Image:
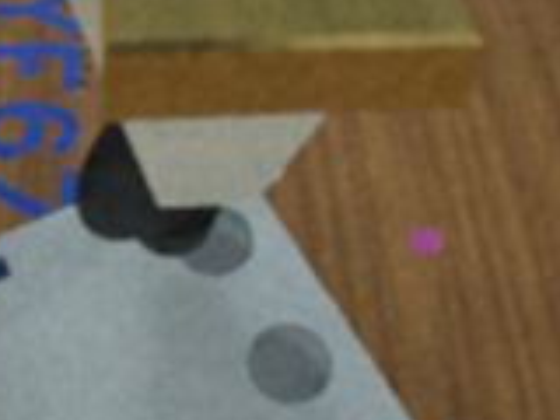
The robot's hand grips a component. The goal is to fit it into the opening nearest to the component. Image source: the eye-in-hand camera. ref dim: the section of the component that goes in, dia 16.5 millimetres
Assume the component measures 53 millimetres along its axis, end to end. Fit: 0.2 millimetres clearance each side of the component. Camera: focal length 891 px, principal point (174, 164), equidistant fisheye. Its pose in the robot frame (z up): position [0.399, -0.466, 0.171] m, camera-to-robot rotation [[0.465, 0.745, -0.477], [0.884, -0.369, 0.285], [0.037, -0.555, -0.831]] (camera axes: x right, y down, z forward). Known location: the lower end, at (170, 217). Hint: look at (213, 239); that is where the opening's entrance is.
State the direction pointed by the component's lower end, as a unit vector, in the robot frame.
[-0.20, 0.03, -0.98]
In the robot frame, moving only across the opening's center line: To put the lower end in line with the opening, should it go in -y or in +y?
+y
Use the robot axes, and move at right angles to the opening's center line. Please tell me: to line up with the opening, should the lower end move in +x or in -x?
+x
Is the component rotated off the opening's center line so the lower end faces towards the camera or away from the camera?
Away
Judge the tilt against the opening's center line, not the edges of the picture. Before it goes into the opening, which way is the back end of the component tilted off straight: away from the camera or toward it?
The back end is tilted 11° toward the camera.
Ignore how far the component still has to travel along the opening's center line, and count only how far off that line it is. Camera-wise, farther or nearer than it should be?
Nearer
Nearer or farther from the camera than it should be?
nearer
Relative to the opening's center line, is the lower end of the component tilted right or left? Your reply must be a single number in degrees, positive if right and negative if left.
-5
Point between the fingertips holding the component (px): (200, 140)
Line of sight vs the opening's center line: 29°
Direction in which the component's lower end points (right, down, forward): [-0.10, 0.38, 0.92]
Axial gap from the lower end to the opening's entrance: 10.1 mm
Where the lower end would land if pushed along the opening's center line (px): (168, 242)
